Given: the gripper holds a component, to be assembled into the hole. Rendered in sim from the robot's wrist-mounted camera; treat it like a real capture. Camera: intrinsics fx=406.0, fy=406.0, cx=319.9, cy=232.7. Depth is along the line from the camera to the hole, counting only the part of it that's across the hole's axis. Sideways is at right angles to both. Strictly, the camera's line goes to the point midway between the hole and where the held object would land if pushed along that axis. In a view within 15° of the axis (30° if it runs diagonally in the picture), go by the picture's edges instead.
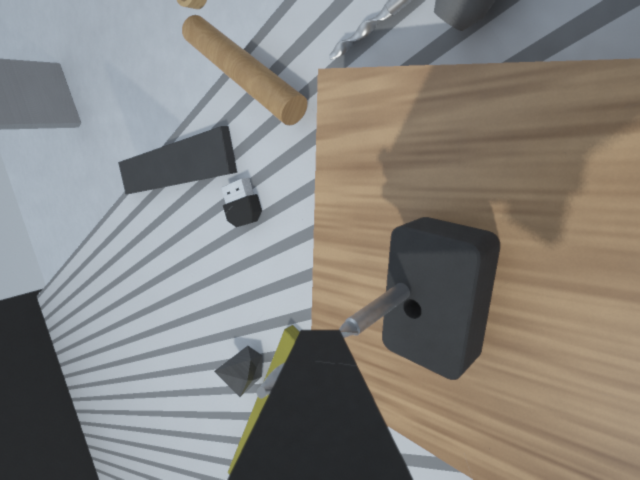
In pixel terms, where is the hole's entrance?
(412, 309)
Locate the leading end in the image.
(403, 290)
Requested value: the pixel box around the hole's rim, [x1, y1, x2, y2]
[403, 299, 421, 318]
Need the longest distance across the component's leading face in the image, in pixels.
14 px
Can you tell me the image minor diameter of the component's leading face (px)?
10 px
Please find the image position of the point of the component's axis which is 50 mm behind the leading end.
(305, 360)
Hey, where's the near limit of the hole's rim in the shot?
(419, 304)
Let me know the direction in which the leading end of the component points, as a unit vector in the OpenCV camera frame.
[0.69, -0.31, 0.65]
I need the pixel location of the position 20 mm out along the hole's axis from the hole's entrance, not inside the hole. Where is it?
(381, 330)
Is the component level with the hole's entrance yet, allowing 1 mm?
Yes
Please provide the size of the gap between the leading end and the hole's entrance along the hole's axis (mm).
0.4 mm
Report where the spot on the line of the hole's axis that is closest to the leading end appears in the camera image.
(411, 309)
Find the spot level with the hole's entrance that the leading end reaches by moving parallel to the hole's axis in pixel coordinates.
(404, 289)
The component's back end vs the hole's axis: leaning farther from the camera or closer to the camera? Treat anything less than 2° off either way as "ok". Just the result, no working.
Farther
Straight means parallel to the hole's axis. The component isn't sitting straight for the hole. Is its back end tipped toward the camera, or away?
Away
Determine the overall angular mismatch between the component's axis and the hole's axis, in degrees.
7°
